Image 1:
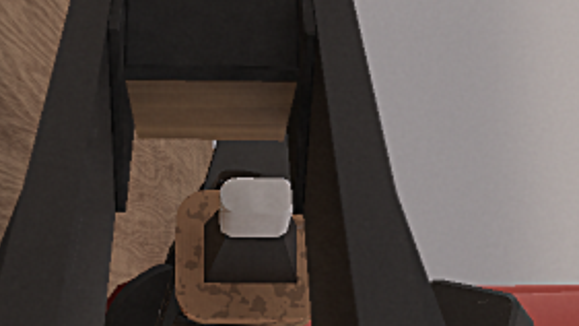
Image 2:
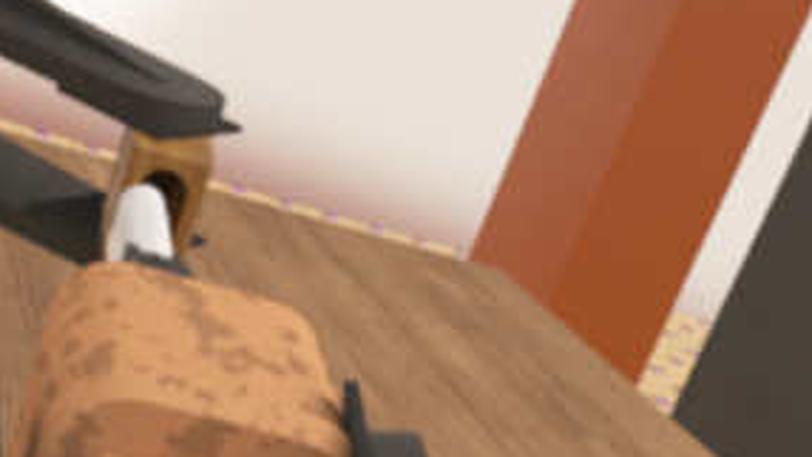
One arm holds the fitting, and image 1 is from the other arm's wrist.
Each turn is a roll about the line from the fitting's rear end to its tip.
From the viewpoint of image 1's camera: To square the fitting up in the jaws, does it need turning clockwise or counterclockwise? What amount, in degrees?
clockwise, 16 degrees

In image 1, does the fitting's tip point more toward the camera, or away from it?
toward

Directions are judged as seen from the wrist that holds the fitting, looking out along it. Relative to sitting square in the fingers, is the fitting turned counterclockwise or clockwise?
clockwise
